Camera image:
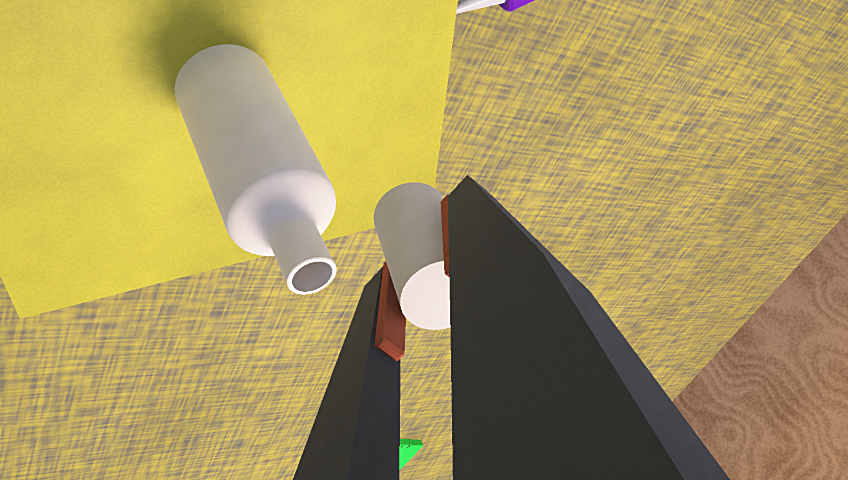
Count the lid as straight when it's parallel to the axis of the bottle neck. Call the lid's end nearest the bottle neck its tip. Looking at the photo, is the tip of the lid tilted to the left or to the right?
To the right.

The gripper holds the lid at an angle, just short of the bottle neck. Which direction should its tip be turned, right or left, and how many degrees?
Left, 7 degrees

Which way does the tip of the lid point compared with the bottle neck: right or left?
Right

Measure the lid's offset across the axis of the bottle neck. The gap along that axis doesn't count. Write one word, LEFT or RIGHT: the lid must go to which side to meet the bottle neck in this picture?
LEFT

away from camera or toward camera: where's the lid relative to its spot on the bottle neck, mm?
toward camera, 5.7 mm

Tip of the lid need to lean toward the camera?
Yes
